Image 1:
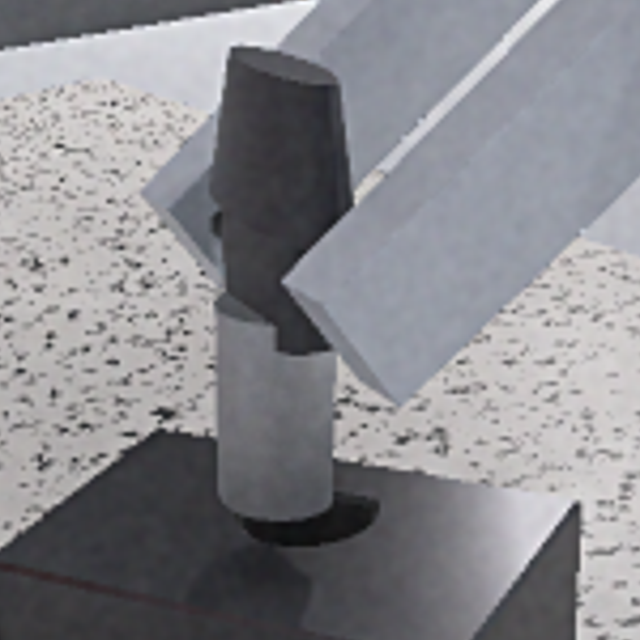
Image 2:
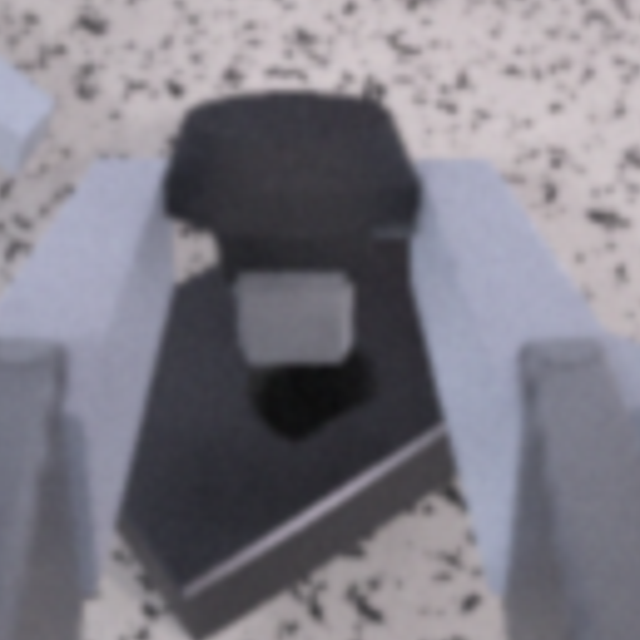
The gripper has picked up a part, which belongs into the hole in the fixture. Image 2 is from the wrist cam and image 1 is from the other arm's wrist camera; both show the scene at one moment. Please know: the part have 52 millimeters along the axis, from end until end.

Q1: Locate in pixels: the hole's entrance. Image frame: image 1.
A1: (307, 510)
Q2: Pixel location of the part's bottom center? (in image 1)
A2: (277, 494)
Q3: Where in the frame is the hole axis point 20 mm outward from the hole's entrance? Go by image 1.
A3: (297, 371)
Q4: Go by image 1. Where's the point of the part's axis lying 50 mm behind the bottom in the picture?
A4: (281, 86)
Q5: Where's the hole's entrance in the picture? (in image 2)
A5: (314, 387)
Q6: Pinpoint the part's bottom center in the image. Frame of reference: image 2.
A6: (294, 336)
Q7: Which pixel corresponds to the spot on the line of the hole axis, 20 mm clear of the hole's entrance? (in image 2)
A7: (316, 313)
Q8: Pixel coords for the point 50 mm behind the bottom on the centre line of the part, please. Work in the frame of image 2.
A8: (288, 128)
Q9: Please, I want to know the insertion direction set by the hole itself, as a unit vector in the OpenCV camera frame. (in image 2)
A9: [0.00, 0.68, 0.73]
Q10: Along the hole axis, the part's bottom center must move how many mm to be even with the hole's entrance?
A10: 5 mm
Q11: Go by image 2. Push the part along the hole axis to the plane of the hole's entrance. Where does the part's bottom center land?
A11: (294, 355)
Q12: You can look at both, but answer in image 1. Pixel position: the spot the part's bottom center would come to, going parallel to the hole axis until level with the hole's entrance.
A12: (280, 530)
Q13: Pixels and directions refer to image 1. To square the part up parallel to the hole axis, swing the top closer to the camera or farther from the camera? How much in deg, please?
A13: Closer, 1°
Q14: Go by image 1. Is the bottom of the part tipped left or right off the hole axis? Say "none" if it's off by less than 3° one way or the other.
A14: Left
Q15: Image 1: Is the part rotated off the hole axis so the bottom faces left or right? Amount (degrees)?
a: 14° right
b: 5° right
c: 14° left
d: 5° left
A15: d
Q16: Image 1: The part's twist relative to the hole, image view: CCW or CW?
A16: CW
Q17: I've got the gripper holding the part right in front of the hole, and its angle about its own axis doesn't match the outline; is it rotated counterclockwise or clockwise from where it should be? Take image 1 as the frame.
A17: It's rotated 35° clockwise from where it should be.
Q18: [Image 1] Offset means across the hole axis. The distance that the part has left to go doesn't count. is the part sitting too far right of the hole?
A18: no
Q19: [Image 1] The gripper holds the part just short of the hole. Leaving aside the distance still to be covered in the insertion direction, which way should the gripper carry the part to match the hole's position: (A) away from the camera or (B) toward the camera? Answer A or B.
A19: A
